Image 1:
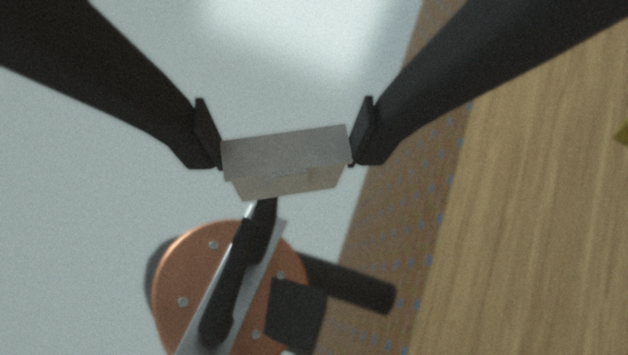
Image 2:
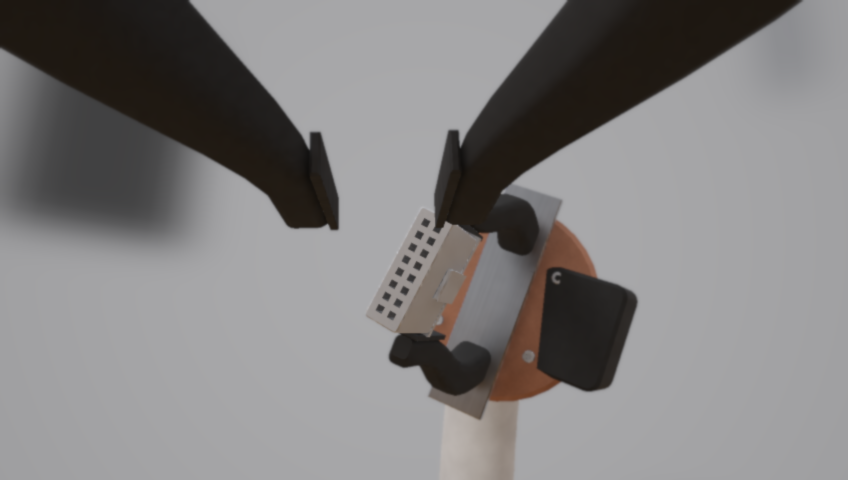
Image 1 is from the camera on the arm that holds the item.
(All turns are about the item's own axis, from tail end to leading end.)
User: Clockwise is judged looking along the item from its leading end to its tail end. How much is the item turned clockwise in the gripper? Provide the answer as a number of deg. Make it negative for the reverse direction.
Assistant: 7
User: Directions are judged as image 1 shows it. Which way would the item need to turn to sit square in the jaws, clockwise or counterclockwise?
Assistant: Clockwise
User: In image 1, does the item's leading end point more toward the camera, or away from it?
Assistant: Away
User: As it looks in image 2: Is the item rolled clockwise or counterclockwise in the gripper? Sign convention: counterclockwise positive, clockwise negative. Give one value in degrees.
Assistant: -7
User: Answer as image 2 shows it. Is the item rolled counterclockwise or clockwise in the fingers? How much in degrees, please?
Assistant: 7° clockwise
